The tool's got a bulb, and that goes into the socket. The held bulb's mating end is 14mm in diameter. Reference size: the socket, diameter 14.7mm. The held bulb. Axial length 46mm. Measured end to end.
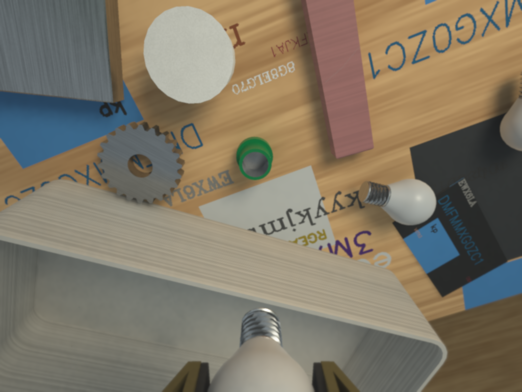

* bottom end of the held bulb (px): [260, 322]
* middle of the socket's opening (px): [255, 164]
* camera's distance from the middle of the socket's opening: 17.1 cm
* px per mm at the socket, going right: 1.8
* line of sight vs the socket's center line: 18°
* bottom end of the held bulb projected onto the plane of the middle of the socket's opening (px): [254, 216]
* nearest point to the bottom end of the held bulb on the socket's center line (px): [262, 244]

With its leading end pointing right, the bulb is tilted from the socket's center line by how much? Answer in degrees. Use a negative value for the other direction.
+2

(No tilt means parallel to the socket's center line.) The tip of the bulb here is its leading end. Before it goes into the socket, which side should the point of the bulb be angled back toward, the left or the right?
It should be angled back toward the left.

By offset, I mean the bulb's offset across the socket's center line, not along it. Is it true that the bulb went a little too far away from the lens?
Yes

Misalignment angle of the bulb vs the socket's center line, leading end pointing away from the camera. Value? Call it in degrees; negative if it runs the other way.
+5
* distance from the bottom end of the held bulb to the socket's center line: 32.2 mm
